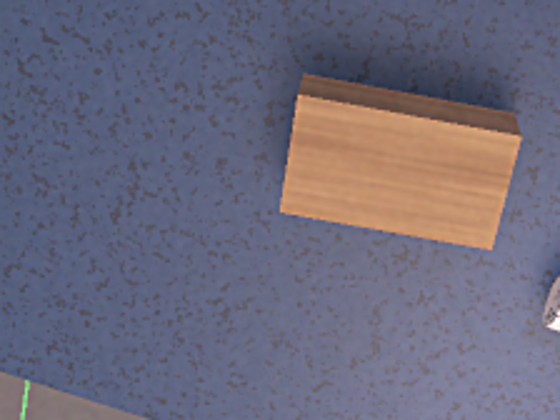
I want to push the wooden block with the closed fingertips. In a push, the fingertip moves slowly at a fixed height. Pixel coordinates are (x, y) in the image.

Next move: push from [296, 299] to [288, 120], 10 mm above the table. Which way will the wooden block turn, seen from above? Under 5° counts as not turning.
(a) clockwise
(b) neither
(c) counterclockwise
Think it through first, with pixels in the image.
In the image, it goes mostly up.
The center of mass is at [397, 162].
The push's line passes left of the center of mass.
Pushing up, left of the center of mass, turns it clockwise.
Answer: a
